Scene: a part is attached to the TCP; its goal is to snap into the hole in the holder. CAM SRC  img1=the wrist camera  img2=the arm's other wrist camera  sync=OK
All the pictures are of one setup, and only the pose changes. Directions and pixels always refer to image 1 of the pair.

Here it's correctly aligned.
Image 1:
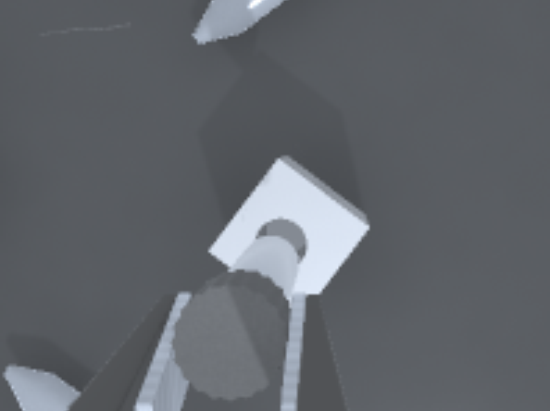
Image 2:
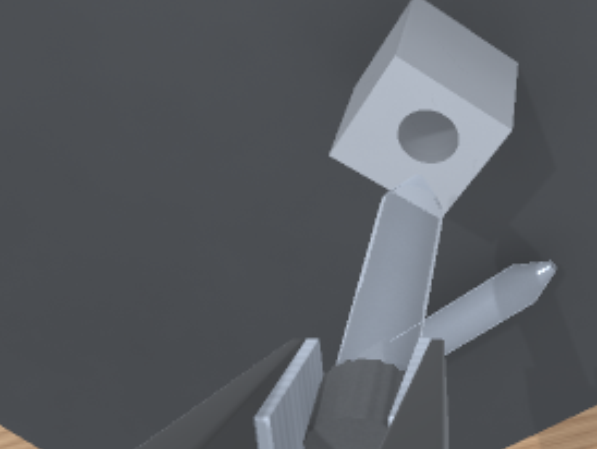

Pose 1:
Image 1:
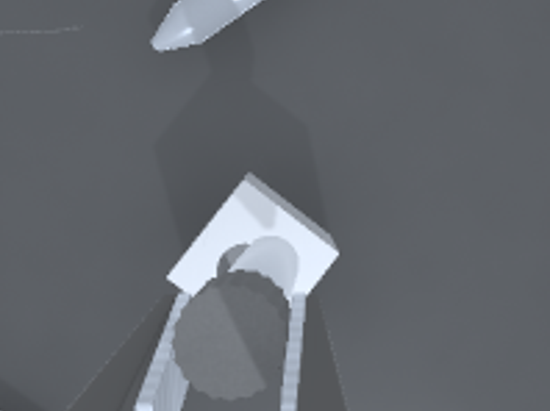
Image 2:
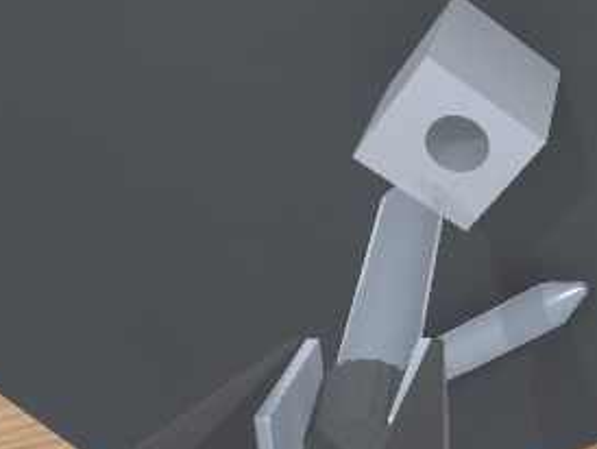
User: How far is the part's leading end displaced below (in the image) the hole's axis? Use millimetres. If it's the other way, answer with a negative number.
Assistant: -6

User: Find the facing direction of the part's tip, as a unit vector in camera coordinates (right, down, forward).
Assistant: [0.00, 0.00, 1.00]

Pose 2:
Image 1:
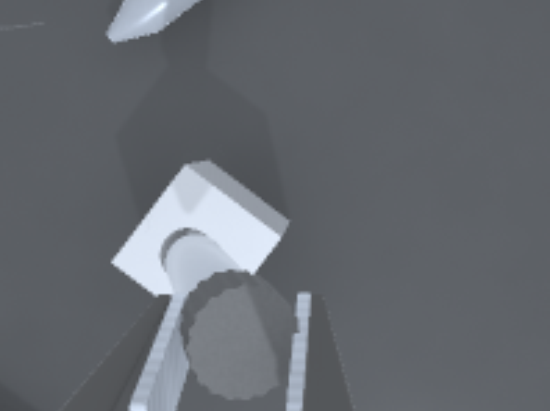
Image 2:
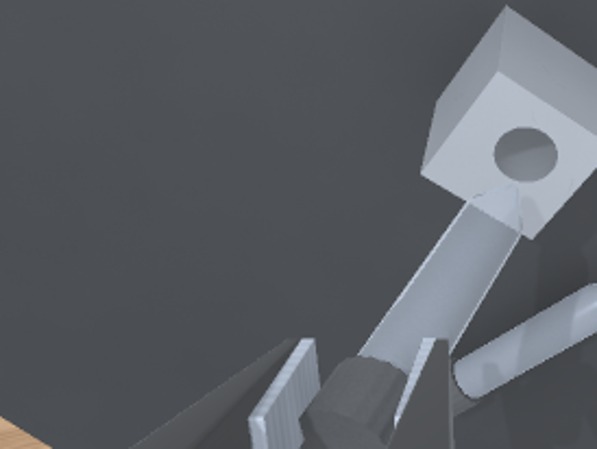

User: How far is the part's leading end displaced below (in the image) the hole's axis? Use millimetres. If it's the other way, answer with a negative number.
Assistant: -2

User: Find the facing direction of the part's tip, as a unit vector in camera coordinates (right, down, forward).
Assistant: [-0.30, -0.01, 0.95]

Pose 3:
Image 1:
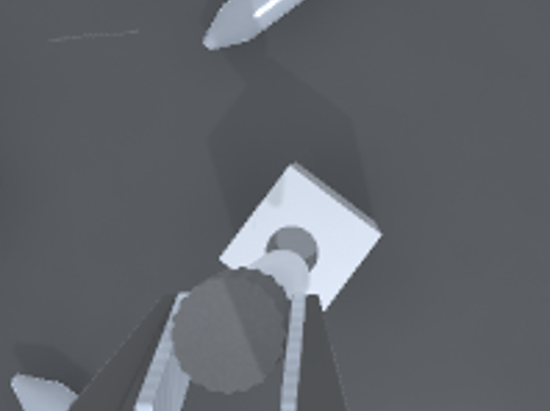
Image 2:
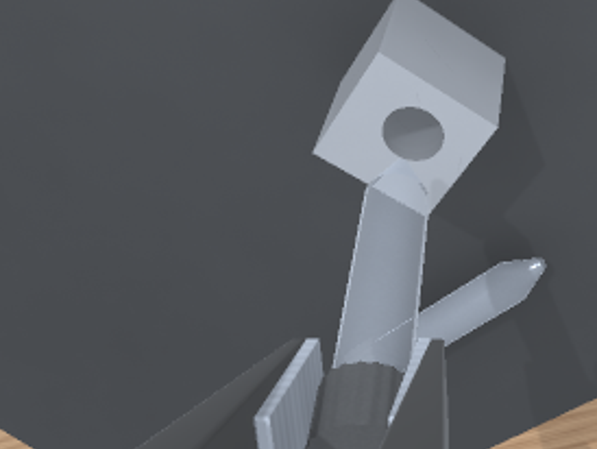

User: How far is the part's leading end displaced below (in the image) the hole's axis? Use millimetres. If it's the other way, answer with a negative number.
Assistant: +3

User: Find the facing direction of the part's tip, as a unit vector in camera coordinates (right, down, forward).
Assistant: [0.04, 0.07, 1.00]

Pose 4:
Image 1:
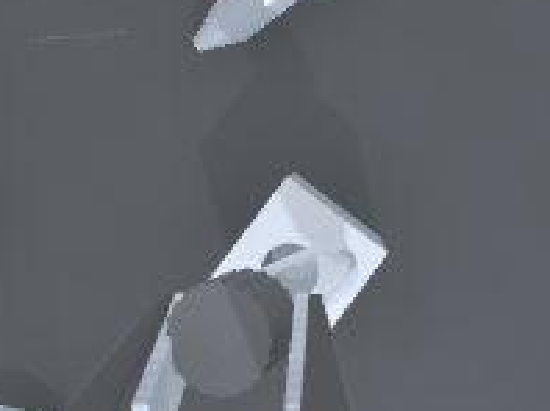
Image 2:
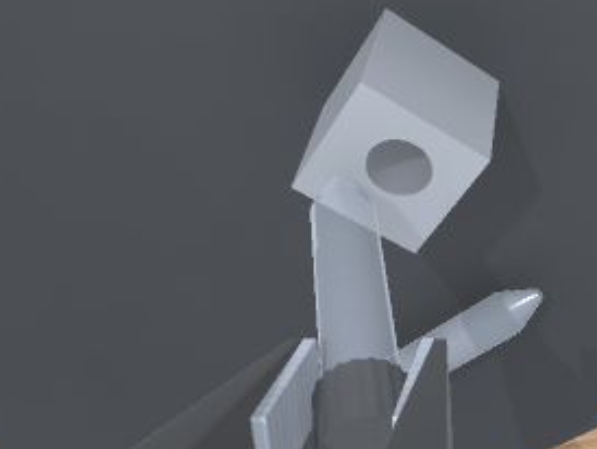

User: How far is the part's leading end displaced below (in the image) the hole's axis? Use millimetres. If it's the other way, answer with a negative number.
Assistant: -3

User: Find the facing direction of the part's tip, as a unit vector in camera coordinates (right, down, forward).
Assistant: [0.24, 0.02, 0.97]

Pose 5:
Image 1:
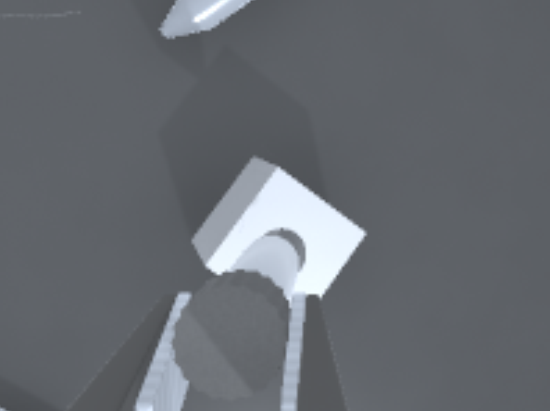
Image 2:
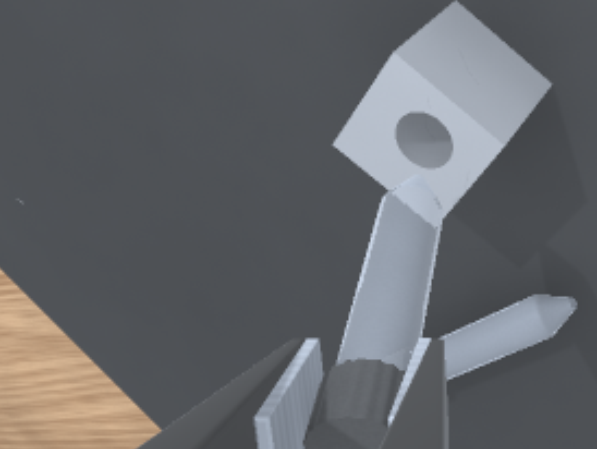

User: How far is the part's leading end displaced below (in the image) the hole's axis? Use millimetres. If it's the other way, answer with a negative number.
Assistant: -3

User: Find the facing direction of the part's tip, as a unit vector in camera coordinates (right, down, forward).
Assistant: [0.00, 0.00, 1.00]
